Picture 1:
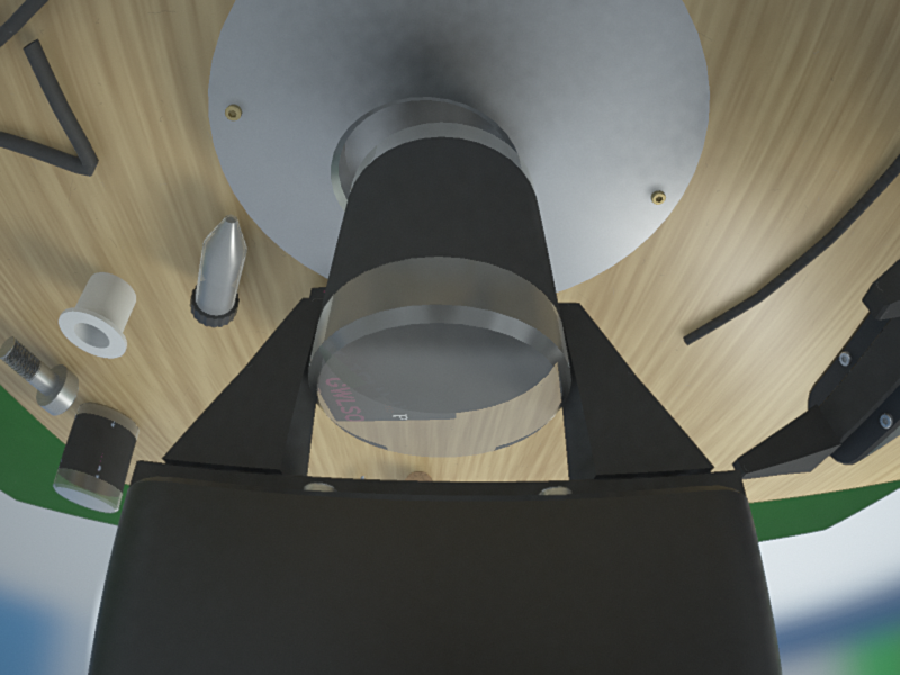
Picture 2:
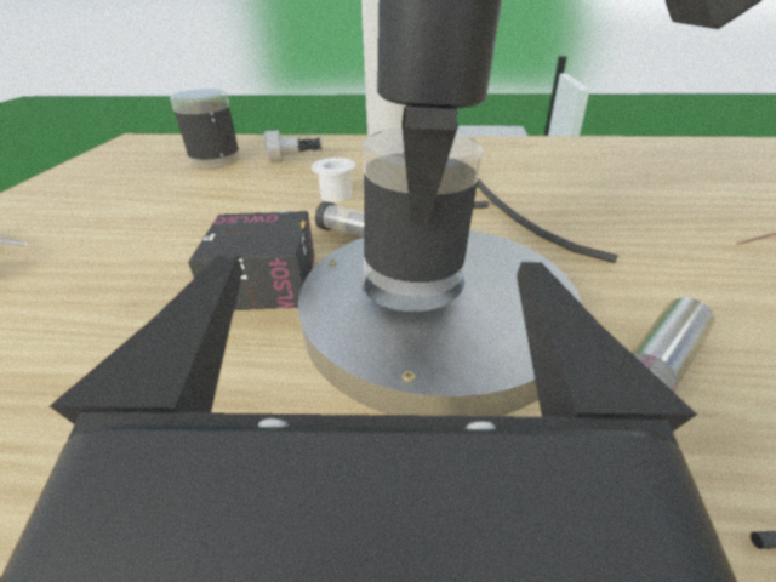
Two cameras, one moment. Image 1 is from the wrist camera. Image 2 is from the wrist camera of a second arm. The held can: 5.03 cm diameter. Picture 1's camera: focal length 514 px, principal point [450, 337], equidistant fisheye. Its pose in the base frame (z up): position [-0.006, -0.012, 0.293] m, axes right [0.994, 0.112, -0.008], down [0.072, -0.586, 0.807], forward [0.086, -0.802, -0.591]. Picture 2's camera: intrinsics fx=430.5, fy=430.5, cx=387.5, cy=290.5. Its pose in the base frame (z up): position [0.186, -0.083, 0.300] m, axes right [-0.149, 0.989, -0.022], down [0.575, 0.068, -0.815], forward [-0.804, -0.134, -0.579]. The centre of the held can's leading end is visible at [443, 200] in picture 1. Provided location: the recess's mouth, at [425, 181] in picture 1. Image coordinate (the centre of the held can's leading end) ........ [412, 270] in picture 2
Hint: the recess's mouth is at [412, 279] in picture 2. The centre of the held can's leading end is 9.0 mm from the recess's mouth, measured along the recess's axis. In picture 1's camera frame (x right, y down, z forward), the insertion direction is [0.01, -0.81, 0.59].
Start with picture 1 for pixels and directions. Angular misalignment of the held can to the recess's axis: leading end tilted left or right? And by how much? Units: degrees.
0 degrees
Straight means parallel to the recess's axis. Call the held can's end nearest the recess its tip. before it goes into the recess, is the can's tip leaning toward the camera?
no
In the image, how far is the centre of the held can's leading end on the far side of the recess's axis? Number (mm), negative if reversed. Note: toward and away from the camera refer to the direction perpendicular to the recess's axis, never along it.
-0.4
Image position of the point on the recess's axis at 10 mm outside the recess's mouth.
[424, 203]
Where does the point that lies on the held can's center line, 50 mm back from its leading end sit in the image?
[440, 342]
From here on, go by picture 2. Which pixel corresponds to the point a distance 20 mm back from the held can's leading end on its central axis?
[415, 235]
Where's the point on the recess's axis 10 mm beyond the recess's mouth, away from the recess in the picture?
[412, 263]
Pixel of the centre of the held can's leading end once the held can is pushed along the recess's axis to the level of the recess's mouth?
[412, 284]
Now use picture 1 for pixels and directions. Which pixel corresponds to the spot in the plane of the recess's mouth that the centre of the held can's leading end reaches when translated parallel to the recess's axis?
[443, 181]
